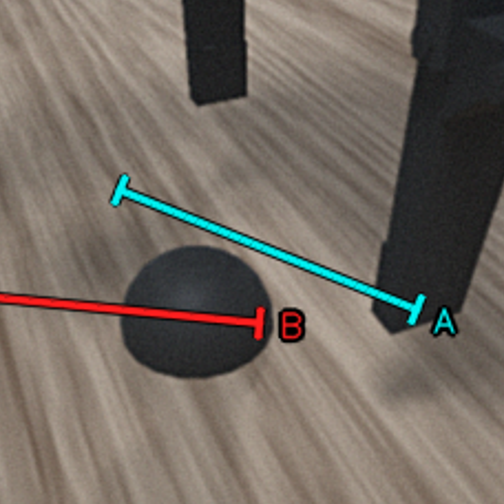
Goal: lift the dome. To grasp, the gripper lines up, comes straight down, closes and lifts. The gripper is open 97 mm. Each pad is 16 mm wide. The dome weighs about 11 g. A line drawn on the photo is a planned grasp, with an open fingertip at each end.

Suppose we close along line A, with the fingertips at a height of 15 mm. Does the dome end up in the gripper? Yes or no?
No
